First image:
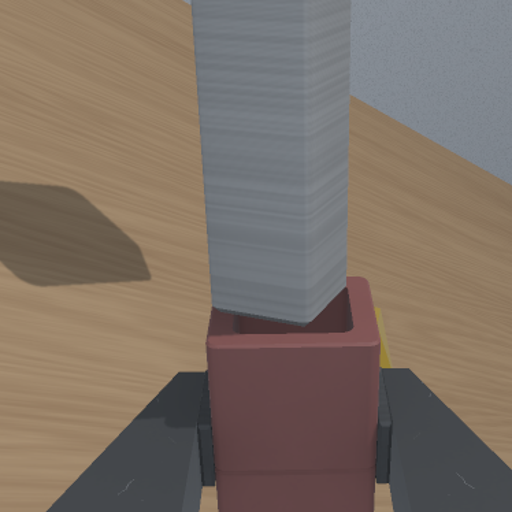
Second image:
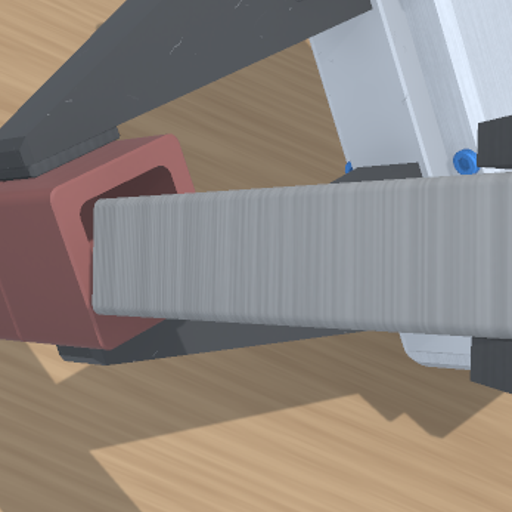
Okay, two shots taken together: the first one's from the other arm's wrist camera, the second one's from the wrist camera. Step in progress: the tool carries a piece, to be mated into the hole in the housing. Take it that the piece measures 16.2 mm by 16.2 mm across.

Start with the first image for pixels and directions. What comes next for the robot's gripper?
Twist the piece 24.2 deg counterclockwise, as seen from its back end. Move the piece 1.8 mm right and 2.3 mm closer to the camera. Then guide it straight in.
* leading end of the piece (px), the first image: [280, 301]
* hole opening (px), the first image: [292, 308]
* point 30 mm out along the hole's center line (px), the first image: [289, 102]
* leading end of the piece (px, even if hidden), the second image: [134, 257]
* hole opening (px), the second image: [141, 240]
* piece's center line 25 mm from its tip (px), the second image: [253, 257]
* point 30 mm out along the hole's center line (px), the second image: [288, 236]
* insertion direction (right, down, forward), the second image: [-0.52, 0.03, 0.85]
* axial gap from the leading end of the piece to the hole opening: 0.1 mm
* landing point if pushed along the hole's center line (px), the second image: [134, 257]
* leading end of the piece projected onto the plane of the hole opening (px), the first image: [280, 302]
